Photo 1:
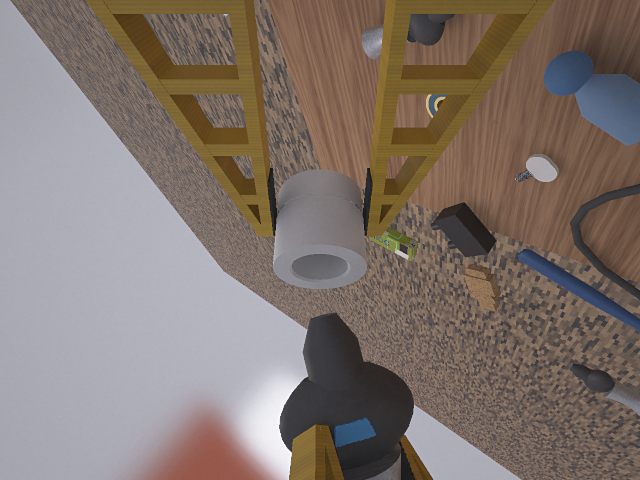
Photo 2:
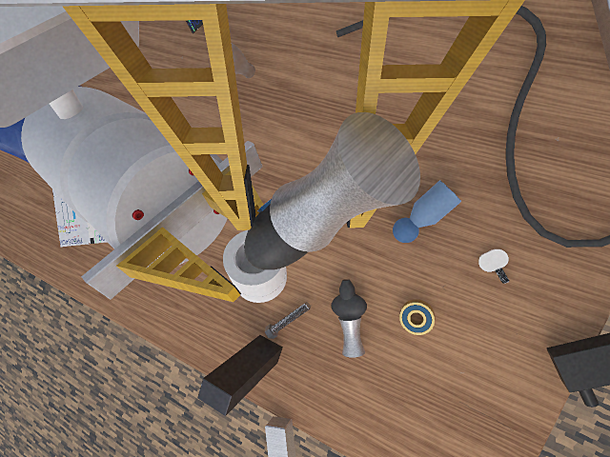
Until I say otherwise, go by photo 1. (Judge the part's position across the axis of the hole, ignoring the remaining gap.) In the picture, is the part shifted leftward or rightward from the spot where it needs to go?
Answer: It's shifted rightward.

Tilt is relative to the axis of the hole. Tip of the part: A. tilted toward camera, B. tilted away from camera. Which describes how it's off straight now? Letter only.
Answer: A

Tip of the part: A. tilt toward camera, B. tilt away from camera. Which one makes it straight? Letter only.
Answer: B

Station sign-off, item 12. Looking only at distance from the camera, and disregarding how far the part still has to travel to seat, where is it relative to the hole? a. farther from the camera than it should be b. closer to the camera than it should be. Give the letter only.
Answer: a

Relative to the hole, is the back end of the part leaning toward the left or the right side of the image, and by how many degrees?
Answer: Toward the right side, 13.9 degrees

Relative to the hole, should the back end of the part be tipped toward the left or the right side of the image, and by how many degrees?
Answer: Toward the left side, 13.9 degrees
